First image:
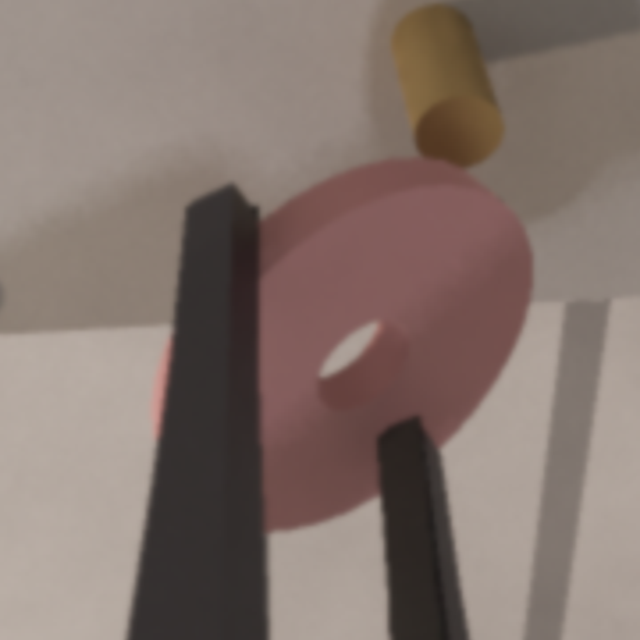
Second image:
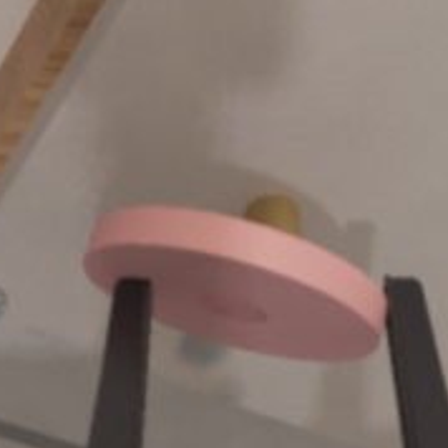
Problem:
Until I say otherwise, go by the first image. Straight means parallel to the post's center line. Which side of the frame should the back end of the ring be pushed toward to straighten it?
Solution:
Left

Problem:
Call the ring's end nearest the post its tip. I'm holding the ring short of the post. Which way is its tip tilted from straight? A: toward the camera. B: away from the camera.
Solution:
A

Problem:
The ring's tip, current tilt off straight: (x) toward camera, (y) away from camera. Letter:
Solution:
x

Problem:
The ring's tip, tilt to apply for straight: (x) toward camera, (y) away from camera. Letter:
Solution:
y

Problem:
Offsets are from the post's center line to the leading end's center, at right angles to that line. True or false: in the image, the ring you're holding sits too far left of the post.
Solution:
True

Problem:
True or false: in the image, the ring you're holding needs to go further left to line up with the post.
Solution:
False

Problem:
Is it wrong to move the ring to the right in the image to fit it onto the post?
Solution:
No

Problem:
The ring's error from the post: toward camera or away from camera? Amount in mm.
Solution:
Away from camera, 10 mm.

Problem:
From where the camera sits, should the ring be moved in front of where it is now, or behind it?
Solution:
in front

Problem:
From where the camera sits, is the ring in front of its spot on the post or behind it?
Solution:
behind
